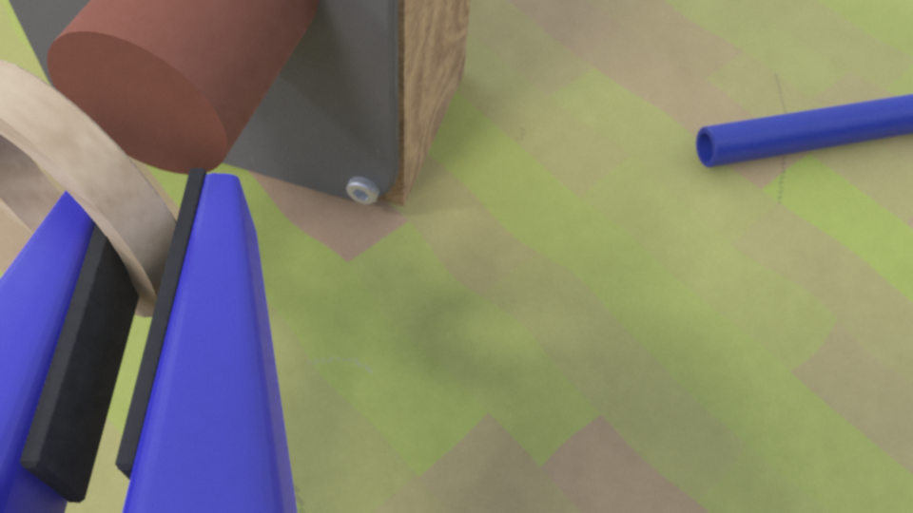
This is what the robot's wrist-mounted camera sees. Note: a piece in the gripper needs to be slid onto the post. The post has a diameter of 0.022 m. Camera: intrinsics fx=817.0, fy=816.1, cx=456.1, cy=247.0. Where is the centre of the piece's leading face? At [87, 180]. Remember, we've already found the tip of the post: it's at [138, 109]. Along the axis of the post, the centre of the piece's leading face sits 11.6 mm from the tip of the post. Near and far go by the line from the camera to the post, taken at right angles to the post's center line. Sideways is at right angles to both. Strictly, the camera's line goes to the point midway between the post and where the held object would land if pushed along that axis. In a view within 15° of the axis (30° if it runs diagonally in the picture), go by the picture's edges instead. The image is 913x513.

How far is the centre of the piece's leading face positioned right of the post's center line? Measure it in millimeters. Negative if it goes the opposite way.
0.2

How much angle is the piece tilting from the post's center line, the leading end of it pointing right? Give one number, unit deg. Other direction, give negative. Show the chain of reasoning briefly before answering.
Leading end at [87, 180]
10 mm back along its center line: [8, 241]
If it were straight, that would be at [32, 254]
The difference has a component of 26.6 px left
At about 10.98 px/mm, that's 26.6 / 10.98 = 2.4 mm
Its back end leans asin(2.4 / 10) = 14° that way, so its leading end points right
=> 14

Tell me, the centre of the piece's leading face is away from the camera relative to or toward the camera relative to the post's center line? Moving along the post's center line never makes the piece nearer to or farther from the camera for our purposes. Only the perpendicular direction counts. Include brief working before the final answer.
Leading end at [87, 180], post at [138, 109]
Gap along the axis ≈ 11.6 mm
Pushed straight on, it lands at [143, 105]
Its miss has a component of 6.1 px toward the camera
Scale that way ≈ 4.58 px/mm
Offset = 6.1 / 4.58 = 1.3 mm
=> toward
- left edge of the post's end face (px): [49, 47]
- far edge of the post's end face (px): [111, 145]
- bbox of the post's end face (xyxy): [47, 31, 227, 174]
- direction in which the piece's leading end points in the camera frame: [0.56, -0.66, 0.50]
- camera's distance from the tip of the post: 10.2 cm
